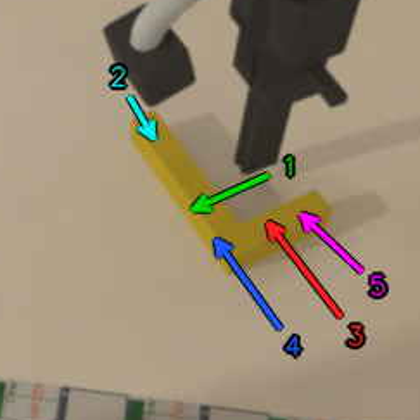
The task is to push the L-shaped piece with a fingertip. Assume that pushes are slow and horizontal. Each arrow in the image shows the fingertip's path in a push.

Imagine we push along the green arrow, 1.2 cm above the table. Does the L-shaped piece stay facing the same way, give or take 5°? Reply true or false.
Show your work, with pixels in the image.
The push goes from (267, 175) to (194, 208).
In the image, it goes mostly left.
The center of mass is at (219, 200).
The push's line passes through the center of mass.
Pushing left, through the center of mass, slides it with almost no turn.
Answer: true
